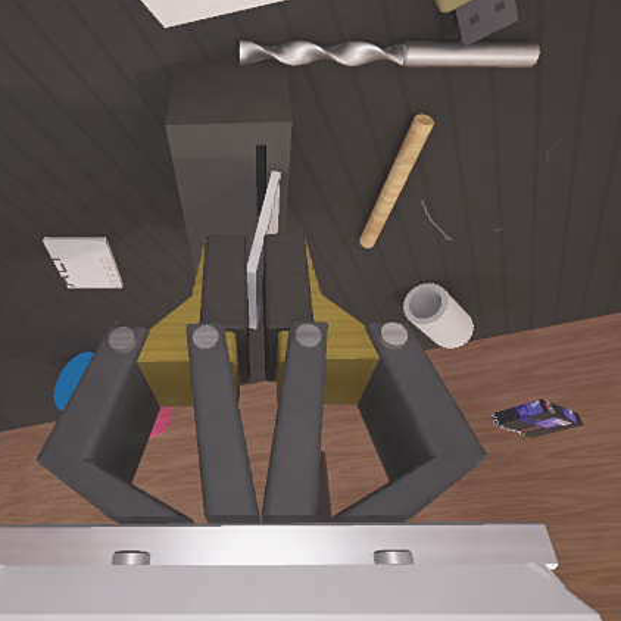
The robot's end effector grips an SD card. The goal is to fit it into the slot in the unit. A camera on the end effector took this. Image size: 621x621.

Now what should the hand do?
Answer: Tilt the SD card's tail end 12 degrees right, pivoting on its leading end. Move the SD card 3.4 mm left and 7.8 mm toward the camera. Then guide it straight in.
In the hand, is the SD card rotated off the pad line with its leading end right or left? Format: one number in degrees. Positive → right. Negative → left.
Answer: +12
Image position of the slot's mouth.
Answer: (261, 183)
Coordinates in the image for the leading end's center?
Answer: (275, 205)
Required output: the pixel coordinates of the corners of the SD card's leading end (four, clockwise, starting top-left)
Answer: (272, 170), (280, 171), (277, 234), (270, 233)
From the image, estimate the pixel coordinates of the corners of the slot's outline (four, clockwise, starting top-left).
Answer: (255, 145), (266, 144), (265, 215), (256, 215)
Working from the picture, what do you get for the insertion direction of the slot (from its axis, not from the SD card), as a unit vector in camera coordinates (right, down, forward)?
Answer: [0.00, -0.80, 0.60]
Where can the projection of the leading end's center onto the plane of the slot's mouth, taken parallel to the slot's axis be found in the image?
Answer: (275, 204)
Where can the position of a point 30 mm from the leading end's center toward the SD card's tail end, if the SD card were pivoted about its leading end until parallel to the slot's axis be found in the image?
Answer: (280, 298)
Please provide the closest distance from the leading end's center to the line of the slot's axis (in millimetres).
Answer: 8.5 mm
